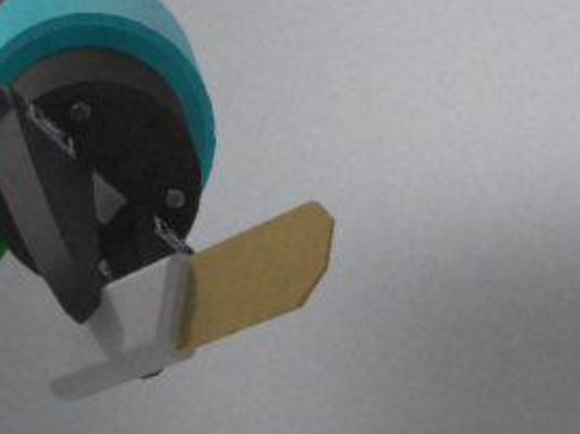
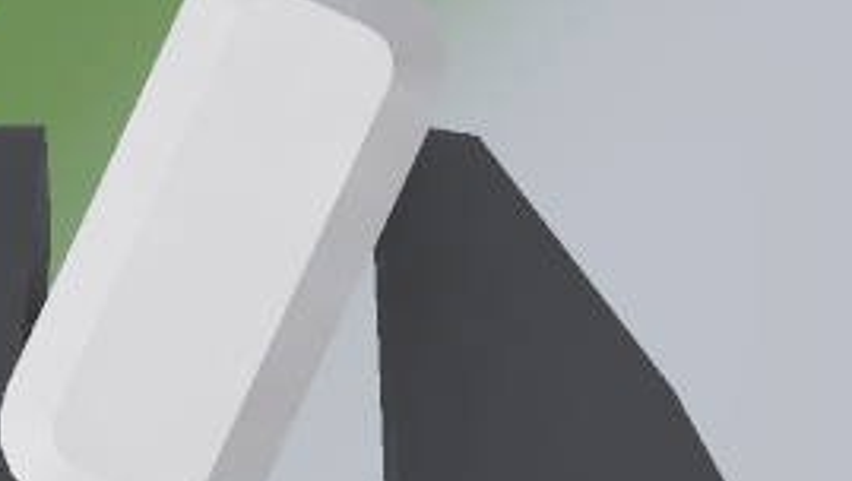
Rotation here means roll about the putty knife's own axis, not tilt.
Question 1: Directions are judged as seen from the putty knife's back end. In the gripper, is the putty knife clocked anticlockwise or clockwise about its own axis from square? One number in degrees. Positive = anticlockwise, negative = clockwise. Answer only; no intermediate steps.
-25
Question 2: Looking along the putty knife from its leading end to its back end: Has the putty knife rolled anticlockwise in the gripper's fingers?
yes
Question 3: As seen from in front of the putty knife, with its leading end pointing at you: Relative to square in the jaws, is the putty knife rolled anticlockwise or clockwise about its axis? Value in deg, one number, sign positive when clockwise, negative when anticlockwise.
-25
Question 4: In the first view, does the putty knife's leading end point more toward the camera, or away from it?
toward
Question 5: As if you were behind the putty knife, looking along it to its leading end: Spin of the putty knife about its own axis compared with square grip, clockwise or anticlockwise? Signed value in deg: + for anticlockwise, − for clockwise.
-25
